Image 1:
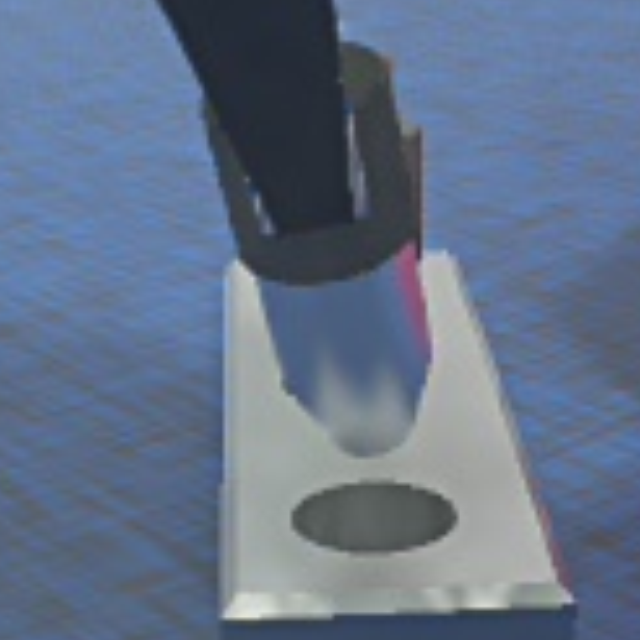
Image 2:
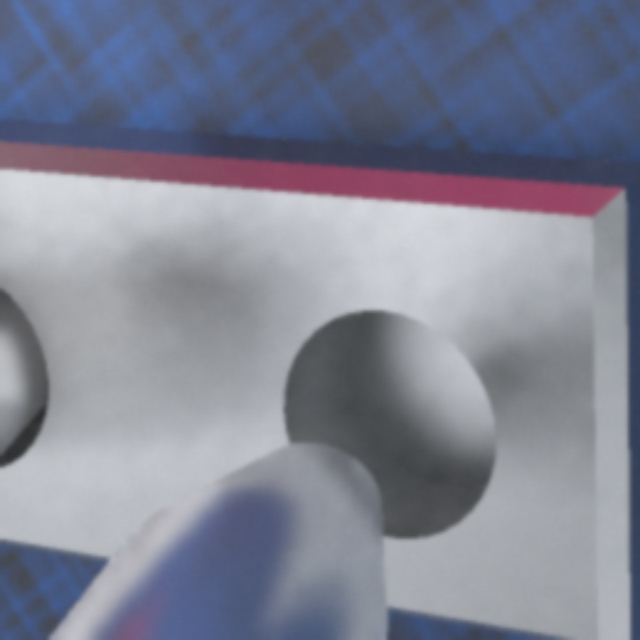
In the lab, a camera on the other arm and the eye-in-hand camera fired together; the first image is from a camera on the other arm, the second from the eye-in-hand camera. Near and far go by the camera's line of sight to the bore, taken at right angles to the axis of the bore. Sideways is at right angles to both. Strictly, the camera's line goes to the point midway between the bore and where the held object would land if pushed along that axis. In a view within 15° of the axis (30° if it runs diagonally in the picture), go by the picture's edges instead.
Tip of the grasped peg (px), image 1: (372, 430)
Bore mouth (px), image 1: (373, 516)
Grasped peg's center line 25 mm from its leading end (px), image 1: (331, 249)
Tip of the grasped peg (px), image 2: (315, 498)
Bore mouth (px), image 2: (387, 425)
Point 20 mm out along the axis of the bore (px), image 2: (217, 555)
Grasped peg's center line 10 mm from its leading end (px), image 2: (254, 601)
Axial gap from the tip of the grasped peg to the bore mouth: 11.7 mm
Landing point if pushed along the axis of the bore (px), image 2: (404, 429)
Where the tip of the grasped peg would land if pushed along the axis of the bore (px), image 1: (373, 522)

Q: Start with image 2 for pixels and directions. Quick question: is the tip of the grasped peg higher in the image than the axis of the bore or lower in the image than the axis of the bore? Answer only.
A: Lower

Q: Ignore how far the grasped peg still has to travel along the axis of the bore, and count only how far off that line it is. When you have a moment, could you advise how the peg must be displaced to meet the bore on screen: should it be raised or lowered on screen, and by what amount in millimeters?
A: Raised, 1.1 mm

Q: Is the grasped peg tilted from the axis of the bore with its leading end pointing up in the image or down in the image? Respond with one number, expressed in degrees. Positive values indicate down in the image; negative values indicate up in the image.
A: -16

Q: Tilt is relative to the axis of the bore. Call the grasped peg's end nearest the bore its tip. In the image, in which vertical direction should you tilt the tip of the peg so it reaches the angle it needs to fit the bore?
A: Down

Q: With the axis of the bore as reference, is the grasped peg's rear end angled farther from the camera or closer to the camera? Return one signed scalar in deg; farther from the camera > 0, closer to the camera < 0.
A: -4

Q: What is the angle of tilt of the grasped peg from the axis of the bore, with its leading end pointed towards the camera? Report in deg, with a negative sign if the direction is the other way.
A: -4

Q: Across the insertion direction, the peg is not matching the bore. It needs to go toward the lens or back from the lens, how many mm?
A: Back from the lens, 1.1 mm.

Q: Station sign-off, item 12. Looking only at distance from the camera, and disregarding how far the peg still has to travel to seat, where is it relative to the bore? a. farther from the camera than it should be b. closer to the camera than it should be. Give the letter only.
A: b

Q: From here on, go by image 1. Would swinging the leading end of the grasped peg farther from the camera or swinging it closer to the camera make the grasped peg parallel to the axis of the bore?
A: Closer

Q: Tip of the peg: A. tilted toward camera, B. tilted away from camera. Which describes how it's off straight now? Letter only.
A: B

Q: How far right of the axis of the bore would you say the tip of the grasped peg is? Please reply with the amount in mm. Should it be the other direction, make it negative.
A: 0.0

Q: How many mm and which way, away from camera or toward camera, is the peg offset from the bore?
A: 1.5 mm toward the camera.

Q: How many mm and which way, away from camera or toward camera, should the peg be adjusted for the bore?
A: 1.5 mm away from the camera.
